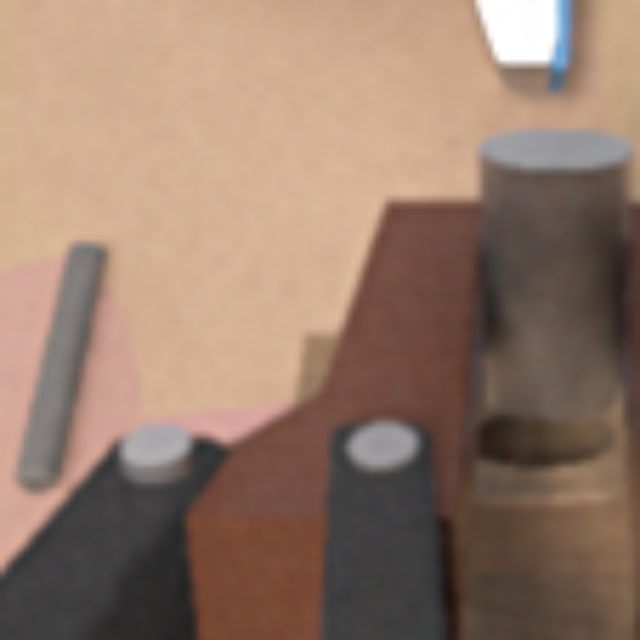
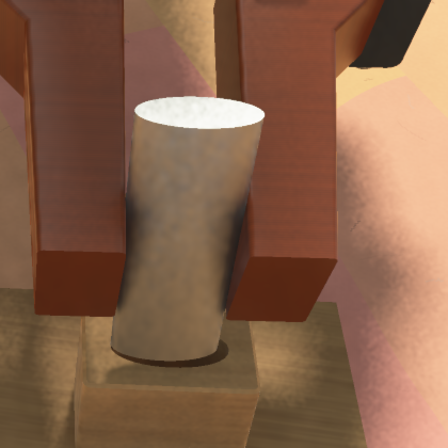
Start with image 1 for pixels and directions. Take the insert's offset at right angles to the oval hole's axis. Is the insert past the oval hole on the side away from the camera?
Yes

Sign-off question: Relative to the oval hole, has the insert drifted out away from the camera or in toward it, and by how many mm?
Out away from the camera, 2.5 mm

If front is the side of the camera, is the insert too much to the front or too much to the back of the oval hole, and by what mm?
Too much to the back, 2.5 mm.

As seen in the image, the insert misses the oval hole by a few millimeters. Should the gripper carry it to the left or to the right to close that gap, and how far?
To the left, 1.3 mm

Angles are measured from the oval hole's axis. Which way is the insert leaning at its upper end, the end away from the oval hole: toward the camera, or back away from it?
Back away from it

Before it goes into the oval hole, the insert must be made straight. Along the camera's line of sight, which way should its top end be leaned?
Toward the camera

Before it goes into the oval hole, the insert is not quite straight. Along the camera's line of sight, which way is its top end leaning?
Away from the camera
